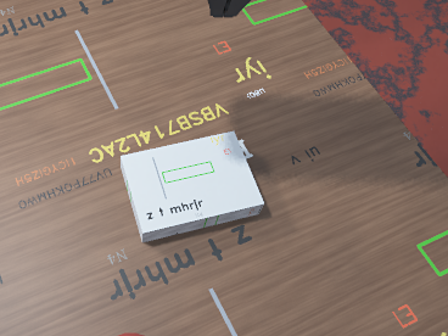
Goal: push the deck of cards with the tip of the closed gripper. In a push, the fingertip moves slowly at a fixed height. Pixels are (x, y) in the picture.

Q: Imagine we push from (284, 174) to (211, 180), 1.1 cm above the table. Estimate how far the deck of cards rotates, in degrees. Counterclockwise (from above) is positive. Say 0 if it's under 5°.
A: 0
